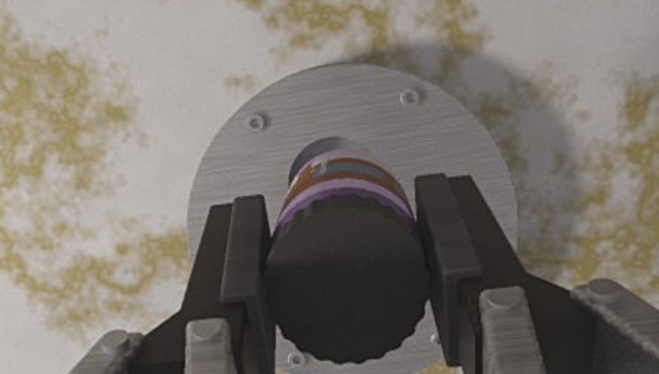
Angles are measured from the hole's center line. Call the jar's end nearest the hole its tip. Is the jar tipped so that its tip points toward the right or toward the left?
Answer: Its tip points toward the right.
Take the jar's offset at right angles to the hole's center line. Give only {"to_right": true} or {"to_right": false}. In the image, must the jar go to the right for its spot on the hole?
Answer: {"to_right": false}
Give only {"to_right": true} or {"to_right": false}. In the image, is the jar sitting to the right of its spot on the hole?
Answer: {"to_right": true}
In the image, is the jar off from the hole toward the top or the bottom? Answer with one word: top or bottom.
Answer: top
